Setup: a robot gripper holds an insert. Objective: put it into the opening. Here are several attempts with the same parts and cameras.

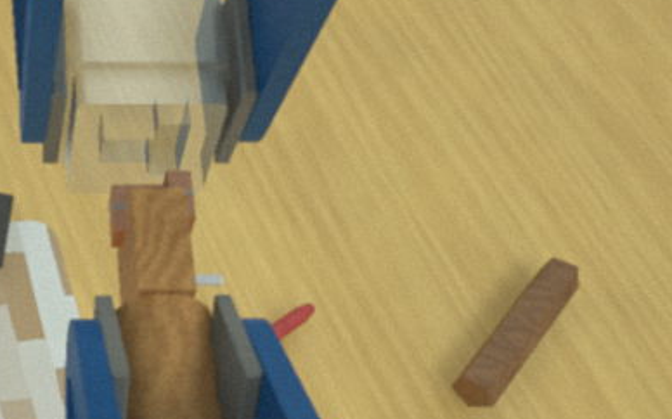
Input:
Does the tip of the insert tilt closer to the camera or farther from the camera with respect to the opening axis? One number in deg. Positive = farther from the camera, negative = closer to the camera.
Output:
0

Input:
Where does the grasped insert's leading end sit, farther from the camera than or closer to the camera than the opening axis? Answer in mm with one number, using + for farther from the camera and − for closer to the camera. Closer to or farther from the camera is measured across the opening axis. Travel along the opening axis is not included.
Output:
0

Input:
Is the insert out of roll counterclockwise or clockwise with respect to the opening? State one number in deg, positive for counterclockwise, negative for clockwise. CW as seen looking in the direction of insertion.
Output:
0

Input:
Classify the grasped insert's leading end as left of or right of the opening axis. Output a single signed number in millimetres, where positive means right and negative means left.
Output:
0
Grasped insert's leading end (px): (146, 192)
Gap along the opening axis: 8 mm

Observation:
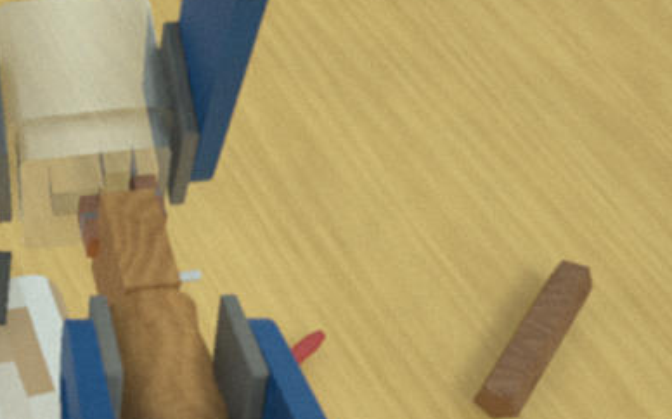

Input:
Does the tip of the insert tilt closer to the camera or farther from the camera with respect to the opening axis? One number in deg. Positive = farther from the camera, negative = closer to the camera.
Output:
1

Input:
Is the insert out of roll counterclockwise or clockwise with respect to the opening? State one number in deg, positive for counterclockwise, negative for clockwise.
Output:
-4

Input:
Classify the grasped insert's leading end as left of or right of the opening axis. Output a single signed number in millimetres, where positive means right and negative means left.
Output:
3
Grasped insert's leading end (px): (113, 201)
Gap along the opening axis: 1 mm

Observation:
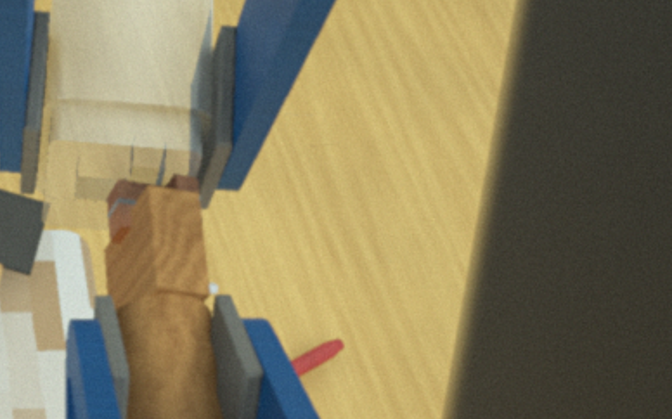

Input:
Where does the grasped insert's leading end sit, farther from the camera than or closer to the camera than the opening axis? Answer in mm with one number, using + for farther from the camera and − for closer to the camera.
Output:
-1

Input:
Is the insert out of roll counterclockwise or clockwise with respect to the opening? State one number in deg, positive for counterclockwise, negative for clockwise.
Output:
-15

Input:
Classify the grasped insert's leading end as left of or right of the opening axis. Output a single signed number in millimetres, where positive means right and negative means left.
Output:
4
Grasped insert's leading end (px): (146, 192)
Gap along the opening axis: 1 mm

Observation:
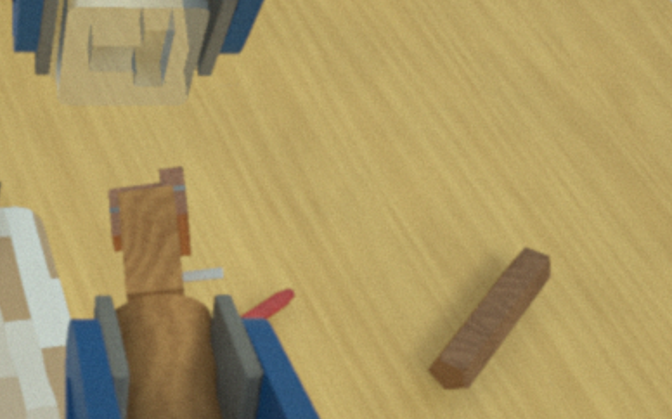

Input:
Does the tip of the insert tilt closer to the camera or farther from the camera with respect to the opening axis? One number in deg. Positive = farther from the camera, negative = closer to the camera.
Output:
-2

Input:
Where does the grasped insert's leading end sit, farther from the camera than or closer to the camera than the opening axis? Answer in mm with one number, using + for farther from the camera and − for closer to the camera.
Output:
0

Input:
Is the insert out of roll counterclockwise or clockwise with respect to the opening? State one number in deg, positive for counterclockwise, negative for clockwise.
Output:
13

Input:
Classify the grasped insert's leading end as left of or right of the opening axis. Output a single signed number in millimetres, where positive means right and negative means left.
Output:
0
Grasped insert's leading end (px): (146, 192)
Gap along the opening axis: 27 mm

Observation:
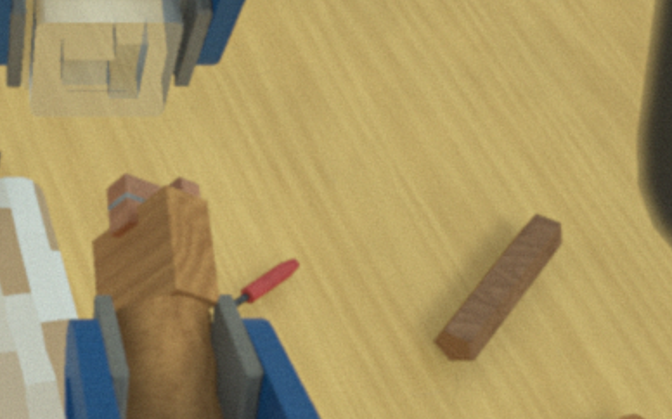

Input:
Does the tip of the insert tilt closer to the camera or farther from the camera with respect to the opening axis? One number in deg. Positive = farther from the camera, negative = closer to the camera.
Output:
0

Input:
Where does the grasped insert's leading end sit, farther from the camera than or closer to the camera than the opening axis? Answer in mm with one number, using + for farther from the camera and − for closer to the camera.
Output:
2

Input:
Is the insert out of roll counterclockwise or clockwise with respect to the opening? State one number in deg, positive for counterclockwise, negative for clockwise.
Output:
-31

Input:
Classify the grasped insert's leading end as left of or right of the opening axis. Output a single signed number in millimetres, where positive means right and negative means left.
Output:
5
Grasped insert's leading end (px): (145, 190)
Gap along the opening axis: 21 mm

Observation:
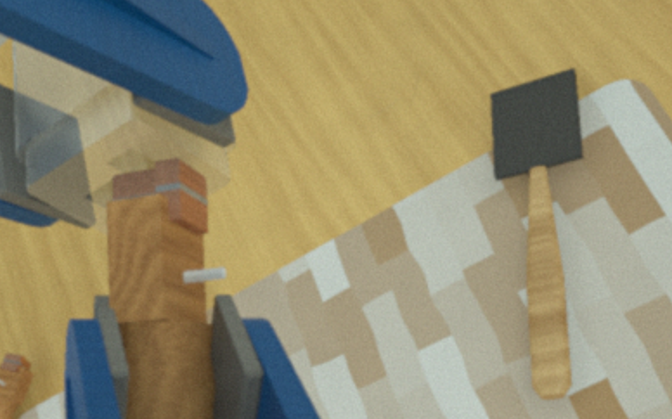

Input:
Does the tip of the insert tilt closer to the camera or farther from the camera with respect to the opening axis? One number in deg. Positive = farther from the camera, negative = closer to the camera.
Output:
-21

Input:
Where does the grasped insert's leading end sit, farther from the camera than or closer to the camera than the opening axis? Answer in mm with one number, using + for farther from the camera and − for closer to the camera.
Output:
-5

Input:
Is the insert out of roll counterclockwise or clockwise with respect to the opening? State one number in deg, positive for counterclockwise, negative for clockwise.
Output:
-18

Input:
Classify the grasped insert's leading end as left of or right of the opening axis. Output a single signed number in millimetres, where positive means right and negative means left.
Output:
4
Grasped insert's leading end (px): (154, 172)
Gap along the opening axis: 2 mm

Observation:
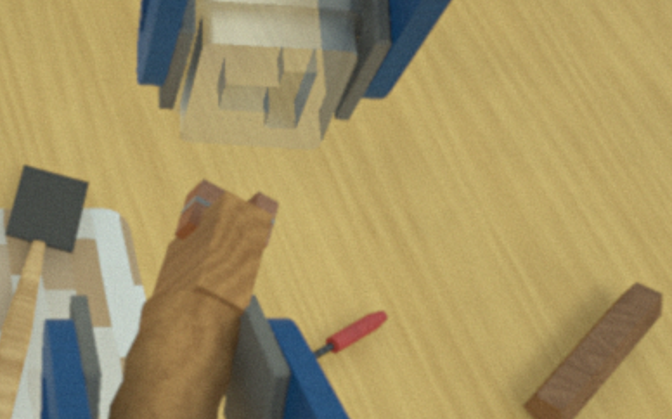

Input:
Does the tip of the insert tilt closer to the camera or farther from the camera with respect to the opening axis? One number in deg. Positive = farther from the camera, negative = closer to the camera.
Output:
5

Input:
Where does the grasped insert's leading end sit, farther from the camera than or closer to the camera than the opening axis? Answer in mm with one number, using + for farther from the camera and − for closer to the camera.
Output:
6

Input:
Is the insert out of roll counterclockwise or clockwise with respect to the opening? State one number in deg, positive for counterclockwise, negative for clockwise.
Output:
-20

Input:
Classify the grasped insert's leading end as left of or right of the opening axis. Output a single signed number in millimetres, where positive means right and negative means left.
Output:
-6
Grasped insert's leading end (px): (227, 201)
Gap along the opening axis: 14 mm
